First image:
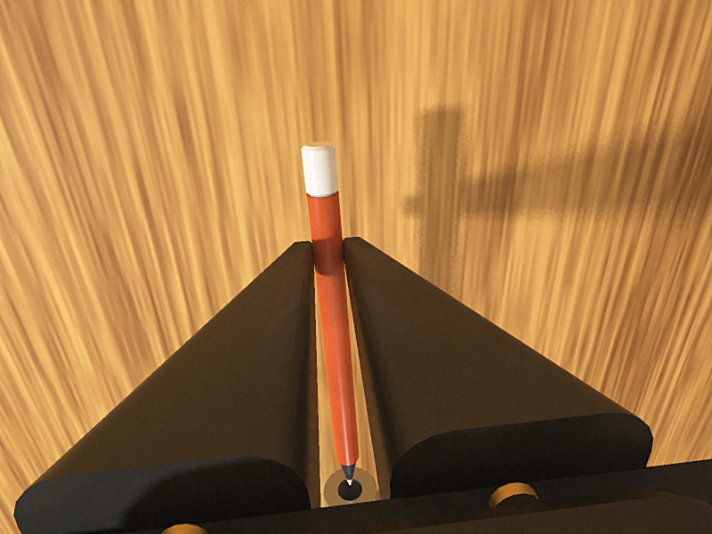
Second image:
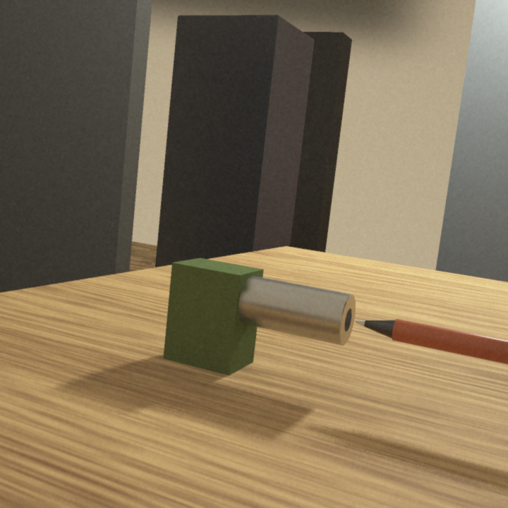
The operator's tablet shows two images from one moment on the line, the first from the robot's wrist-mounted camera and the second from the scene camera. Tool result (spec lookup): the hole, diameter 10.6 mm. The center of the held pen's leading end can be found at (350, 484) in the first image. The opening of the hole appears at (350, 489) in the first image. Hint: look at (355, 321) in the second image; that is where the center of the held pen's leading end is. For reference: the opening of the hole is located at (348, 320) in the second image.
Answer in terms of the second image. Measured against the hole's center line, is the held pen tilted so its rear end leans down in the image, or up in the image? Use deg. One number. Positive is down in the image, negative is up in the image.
0
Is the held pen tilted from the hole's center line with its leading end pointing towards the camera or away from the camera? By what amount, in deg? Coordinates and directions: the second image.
0°
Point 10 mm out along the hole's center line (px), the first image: (348, 473)
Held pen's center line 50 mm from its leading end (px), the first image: (341, 393)
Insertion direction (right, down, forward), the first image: [0.05, 0.90, 0.44]
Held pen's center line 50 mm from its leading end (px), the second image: (475, 345)
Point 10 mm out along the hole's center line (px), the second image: (370, 324)
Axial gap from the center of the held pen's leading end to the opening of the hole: 3.3 mm
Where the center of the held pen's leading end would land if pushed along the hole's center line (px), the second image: (348, 320)
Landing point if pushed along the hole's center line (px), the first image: (350, 489)
